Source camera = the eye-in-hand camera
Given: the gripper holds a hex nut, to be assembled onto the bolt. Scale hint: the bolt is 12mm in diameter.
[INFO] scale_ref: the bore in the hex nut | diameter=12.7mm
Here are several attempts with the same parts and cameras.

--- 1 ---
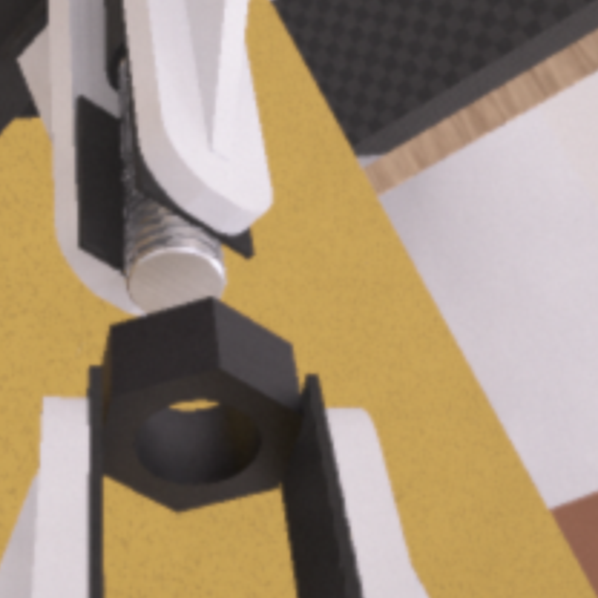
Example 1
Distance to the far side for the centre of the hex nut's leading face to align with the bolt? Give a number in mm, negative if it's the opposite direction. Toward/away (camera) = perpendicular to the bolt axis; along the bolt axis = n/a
2
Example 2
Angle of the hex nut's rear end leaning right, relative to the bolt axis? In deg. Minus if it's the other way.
0
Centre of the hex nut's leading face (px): (191, 369)
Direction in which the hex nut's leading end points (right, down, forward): [0.01, -0.60, 0.80]
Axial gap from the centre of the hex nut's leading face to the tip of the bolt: 15 mm

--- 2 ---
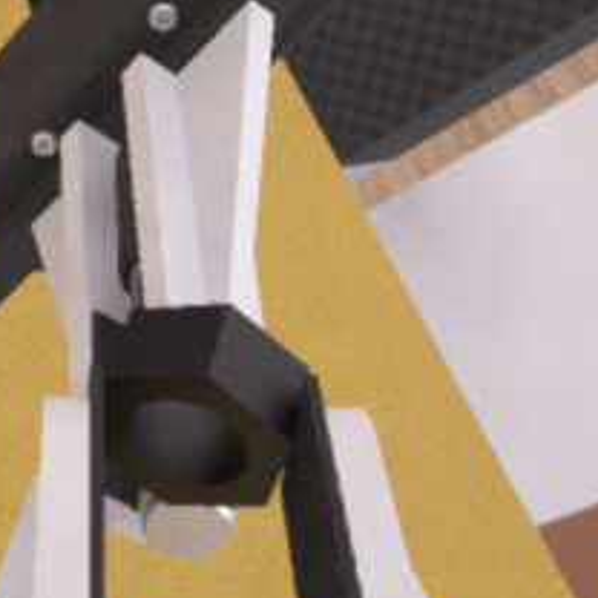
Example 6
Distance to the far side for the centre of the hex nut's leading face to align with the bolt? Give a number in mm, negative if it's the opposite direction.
32
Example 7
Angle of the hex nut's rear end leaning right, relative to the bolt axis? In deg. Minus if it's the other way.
-18
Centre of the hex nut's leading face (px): (209, 369)
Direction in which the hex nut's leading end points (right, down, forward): [0.31, -0.60, 0.73]
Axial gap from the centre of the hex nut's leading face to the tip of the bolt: 3 mm

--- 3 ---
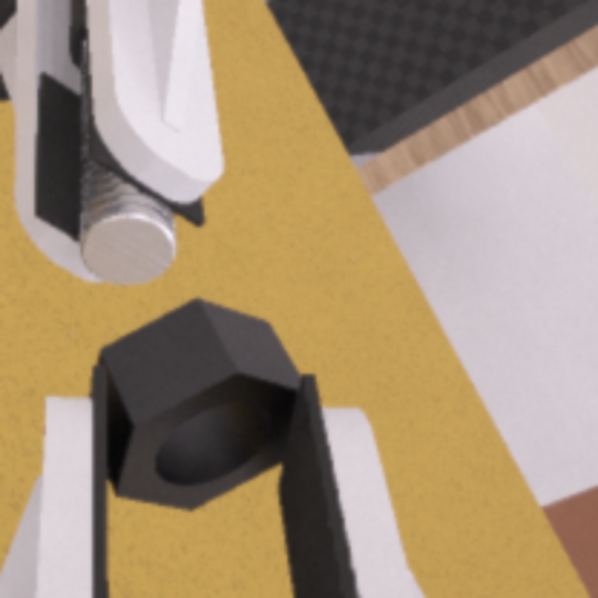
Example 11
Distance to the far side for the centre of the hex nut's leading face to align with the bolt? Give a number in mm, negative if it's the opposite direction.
3
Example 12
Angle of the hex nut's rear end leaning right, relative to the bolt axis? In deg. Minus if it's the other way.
19
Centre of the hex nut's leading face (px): (175, 368)
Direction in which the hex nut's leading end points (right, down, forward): [-0.32, -0.63, 0.71]
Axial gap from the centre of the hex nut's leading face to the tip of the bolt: 22 mm

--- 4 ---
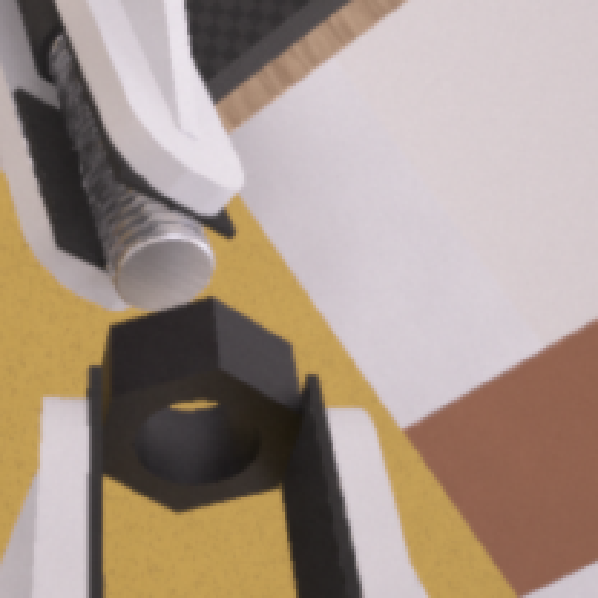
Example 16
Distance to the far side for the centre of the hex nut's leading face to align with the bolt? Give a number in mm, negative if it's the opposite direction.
-3
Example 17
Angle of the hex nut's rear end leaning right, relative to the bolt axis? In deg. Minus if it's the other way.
-10
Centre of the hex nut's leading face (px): (191, 369)
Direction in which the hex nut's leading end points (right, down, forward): [0.01, -0.60, 0.80]
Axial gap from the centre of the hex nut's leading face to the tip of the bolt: 11 mm

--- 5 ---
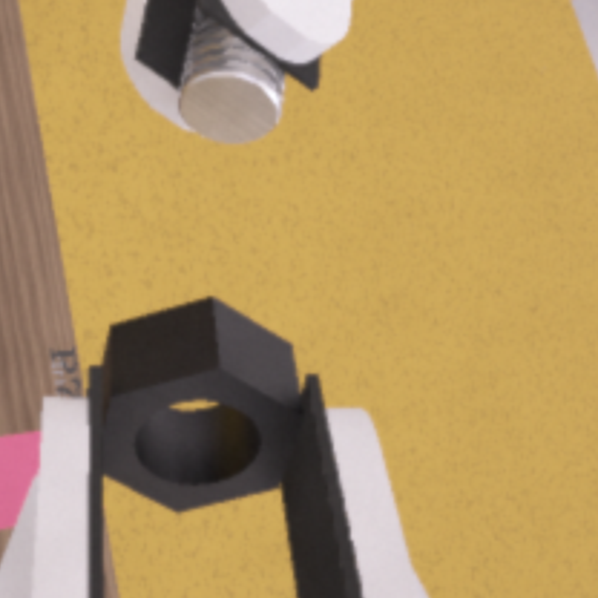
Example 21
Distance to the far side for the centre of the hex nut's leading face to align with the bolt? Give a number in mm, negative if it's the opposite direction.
-13
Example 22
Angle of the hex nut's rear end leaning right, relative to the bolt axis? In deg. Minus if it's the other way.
10
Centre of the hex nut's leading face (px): (191, 369)
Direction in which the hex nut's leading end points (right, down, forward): [0.01, -0.60, 0.80]
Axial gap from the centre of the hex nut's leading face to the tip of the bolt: 26 mm

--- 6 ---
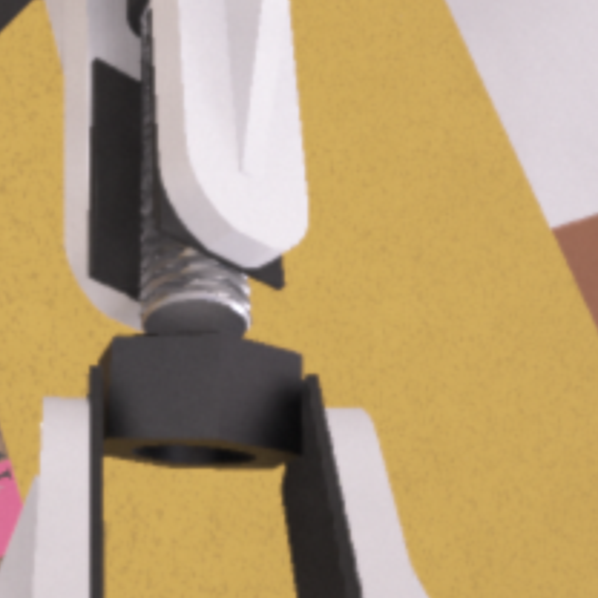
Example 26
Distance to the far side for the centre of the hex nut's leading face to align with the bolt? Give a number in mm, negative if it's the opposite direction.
0
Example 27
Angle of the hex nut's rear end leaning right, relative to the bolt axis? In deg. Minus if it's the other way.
-3
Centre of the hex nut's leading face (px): (197, 354)
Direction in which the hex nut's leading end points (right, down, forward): [0.07, -0.93, 0.37]
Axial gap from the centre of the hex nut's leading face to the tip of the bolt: 3 mm

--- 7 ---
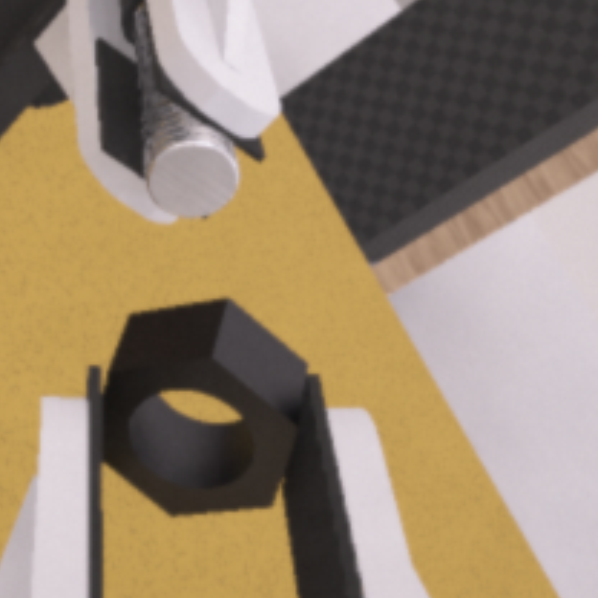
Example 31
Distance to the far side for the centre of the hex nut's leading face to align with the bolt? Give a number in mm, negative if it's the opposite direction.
-5
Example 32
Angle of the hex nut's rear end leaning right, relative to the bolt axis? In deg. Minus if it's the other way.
-14
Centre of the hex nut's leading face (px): (208, 376)
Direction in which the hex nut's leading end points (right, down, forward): [0.26, -0.48, 0.84]
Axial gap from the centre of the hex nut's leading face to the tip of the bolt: 30 mm

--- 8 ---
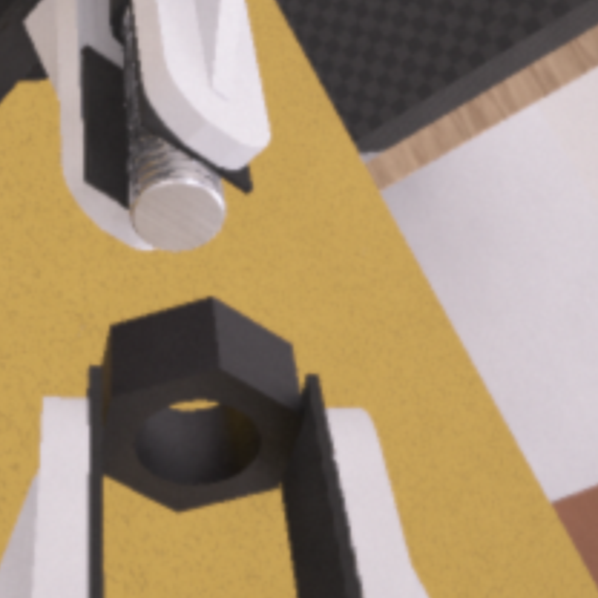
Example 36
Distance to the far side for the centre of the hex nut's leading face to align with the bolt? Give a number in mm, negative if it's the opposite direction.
0
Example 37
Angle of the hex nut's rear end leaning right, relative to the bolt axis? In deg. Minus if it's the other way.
0
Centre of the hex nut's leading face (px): (191, 369)
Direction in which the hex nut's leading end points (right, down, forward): [0.01, -0.60, 0.80]
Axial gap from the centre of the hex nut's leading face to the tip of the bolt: 25 mm
